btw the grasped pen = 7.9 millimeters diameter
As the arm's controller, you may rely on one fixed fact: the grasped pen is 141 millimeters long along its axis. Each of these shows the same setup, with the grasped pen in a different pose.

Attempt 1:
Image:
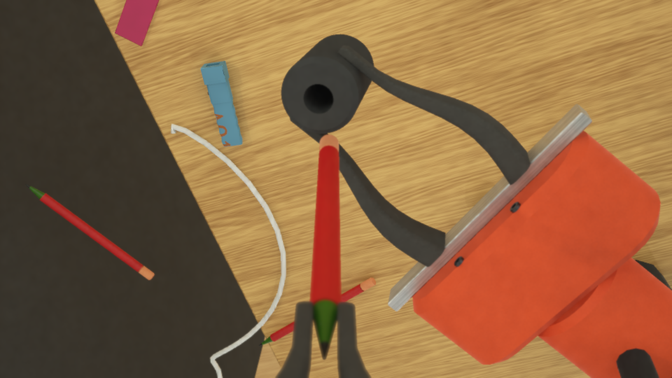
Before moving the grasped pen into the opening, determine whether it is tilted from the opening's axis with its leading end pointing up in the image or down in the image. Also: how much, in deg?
1° up
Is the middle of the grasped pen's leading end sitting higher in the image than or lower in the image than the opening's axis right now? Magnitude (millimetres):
17.9 mm lower
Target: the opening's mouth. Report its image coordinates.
(318, 99)

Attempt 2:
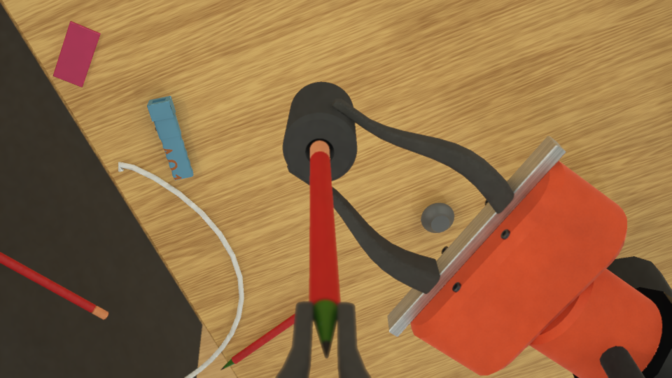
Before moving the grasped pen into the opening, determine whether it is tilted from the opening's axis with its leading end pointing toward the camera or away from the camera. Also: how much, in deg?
1° away
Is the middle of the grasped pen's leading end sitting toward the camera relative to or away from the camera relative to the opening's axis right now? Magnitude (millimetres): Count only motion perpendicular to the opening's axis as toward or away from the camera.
4.7 mm toward
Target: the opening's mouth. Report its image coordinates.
(319, 152)

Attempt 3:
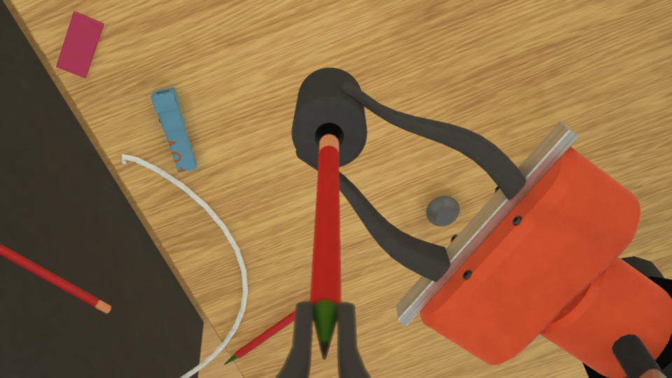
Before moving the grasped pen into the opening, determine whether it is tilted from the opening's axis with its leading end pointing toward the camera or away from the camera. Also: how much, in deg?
0°
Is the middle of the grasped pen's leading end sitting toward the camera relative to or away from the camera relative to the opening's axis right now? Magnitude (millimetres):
0.0 mm
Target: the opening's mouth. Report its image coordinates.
(329, 136)

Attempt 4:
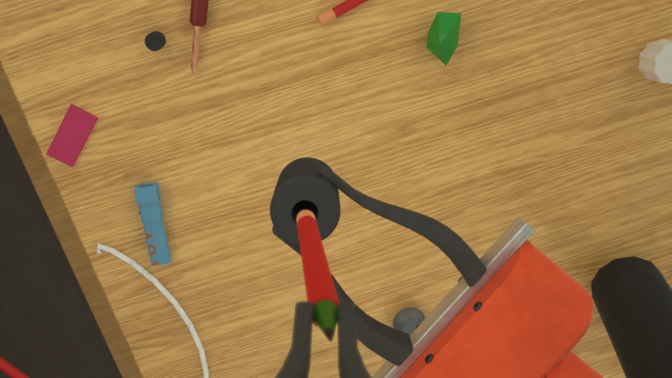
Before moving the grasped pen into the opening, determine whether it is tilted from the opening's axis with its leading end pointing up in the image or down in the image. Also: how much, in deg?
4° down
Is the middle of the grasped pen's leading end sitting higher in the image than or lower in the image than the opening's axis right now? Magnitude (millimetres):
2.5 mm higher
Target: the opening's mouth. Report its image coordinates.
(304, 213)

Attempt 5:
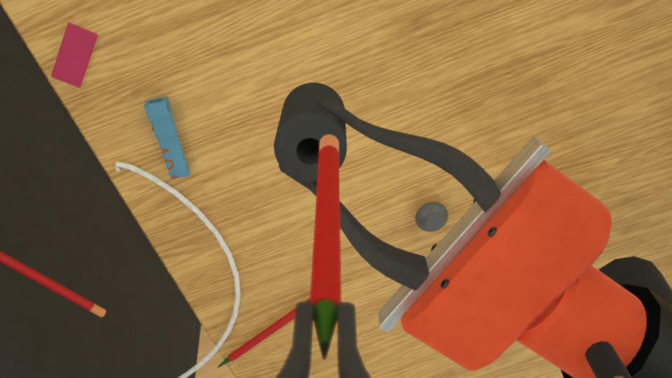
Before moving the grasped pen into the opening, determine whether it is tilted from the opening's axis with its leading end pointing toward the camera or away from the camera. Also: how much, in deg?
0°
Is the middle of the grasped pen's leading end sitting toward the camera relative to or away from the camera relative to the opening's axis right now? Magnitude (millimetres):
10.0 mm toward
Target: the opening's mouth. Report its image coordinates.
(310, 151)
